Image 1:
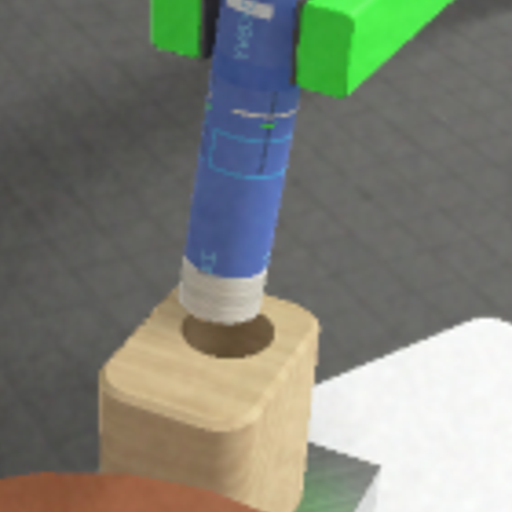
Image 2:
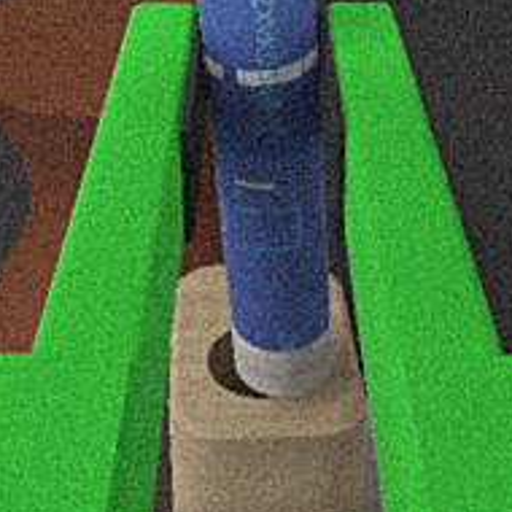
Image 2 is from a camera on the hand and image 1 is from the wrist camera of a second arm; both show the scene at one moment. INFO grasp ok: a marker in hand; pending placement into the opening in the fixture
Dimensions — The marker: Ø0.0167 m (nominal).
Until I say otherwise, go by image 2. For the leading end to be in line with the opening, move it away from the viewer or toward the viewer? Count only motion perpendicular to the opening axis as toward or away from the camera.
away
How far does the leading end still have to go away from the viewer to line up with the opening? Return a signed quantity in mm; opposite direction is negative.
3.3
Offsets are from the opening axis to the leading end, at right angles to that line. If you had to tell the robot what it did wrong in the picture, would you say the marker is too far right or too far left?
I'd say it's too far right.
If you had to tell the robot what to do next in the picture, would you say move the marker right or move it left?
I'd say move it left.
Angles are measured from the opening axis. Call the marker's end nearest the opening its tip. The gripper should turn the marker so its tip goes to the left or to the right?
So the tip goes to the left.
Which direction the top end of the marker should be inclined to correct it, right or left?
It should be inclined to the right.
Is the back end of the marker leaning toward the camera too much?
Yes
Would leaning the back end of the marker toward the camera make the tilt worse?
Yes
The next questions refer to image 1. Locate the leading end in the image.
(218, 305)
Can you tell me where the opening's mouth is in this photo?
(228, 330)
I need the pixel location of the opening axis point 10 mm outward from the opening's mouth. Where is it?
(230, 289)
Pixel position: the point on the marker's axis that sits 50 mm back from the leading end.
(258, 68)
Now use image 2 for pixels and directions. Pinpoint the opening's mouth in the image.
(260, 359)
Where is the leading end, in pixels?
(284, 360)
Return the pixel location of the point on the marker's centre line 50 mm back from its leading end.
(265, 120)
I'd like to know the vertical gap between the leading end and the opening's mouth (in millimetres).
2.6 mm
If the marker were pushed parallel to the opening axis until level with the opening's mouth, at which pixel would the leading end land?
(284, 372)
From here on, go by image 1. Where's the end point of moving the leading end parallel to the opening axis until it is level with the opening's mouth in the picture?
(218, 316)
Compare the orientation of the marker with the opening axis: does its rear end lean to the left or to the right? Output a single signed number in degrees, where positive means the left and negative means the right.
-6
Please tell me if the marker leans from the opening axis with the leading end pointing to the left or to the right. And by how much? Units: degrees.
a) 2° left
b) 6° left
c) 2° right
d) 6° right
b
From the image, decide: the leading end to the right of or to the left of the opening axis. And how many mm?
left, 2.2 mm
